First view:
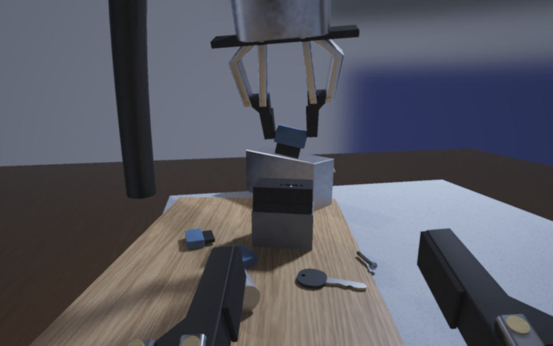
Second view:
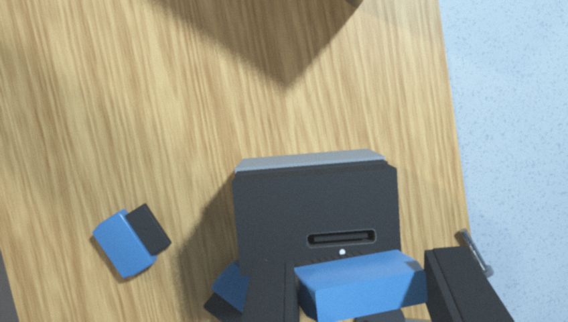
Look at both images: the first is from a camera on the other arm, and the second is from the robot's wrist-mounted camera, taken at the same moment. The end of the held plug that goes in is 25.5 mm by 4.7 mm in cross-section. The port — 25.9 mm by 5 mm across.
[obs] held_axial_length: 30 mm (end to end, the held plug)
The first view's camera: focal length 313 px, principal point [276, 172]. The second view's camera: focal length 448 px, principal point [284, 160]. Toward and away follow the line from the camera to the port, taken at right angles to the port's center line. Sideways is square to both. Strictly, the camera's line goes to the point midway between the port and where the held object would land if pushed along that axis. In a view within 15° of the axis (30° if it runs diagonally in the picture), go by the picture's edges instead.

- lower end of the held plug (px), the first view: [286, 155]
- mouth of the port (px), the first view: [291, 185]
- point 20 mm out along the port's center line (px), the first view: [291, 166]
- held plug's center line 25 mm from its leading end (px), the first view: [291, 132]
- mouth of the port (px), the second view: [341, 238]
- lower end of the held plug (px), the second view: [334, 262]
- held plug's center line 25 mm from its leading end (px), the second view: [365, 289]
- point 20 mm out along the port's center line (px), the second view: [348, 255]
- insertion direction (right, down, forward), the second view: [0.00, -0.11, 0.99]
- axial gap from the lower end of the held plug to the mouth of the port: 31.3 mm
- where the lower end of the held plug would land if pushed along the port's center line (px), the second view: [325, 234]
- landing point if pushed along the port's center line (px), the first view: [286, 184]
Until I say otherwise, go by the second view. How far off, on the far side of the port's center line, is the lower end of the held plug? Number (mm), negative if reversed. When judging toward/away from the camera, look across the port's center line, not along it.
-3.5
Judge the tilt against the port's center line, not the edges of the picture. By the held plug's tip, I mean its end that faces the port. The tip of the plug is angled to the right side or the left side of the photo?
It is angled to the left side.
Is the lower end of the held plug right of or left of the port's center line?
left
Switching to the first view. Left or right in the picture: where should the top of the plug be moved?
Left
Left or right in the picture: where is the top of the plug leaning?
Right
